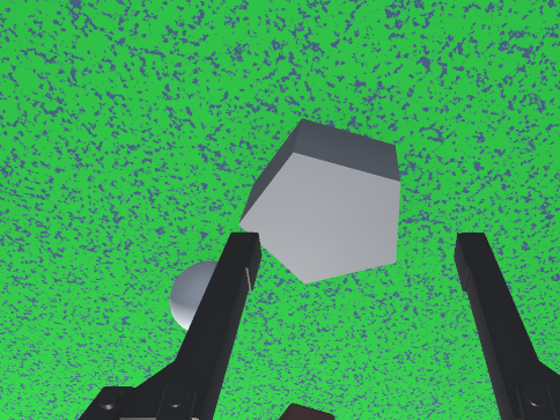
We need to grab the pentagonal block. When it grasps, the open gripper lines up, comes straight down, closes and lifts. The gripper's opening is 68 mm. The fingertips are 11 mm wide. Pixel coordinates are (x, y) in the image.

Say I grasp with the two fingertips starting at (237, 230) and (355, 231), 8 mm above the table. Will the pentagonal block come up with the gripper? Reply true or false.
false
